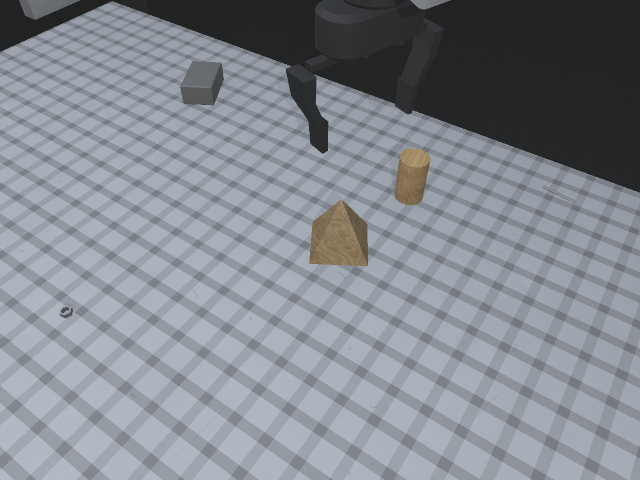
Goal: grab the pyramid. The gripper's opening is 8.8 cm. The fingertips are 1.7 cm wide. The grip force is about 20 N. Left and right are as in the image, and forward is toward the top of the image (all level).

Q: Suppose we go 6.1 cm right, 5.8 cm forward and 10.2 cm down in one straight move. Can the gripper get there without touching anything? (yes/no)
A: yes
